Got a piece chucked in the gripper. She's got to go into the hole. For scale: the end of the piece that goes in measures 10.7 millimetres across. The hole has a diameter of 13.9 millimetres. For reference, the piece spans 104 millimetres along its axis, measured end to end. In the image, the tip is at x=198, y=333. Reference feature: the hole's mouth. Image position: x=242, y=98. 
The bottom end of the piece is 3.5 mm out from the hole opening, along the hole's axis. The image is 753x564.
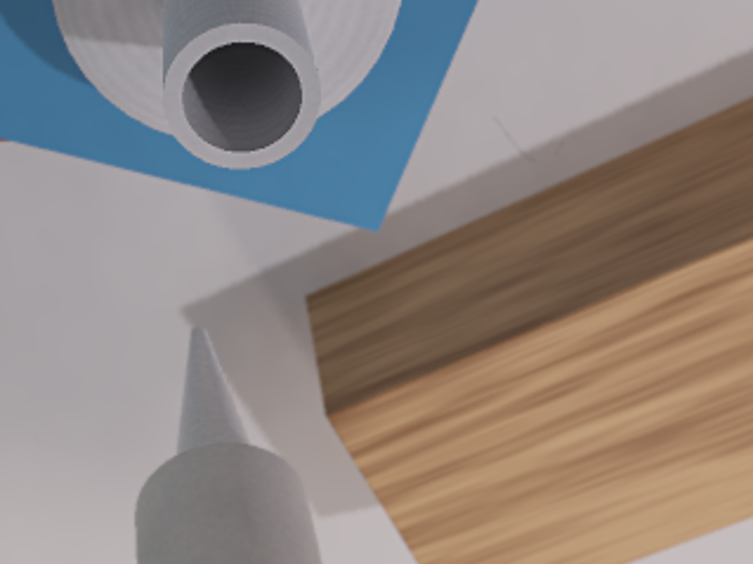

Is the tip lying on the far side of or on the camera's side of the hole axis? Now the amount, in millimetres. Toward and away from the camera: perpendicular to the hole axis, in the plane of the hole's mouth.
far side, 30.5 mm
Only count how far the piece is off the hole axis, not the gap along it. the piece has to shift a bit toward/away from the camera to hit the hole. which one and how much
toward, 30.5 mm
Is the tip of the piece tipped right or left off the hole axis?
left
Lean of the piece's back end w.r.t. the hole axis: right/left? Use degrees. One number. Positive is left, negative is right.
-3
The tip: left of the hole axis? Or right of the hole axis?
left
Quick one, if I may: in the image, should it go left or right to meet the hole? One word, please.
right
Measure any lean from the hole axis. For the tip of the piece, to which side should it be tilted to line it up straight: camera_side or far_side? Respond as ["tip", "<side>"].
["tip", "camera_side"]
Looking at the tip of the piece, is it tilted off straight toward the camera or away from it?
Away
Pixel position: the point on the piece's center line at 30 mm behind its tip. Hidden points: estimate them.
x=218, y=485
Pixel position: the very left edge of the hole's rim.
x=182, y=102
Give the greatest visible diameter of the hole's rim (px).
120 px
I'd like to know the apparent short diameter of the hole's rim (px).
109 px
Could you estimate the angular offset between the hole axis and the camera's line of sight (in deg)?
25 degrees
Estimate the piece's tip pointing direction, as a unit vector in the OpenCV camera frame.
[-0.10, -0.50, 0.86]
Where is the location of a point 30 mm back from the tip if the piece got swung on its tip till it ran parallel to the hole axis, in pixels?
x=204, y=500
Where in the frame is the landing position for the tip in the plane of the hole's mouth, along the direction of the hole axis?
x=197, y=318
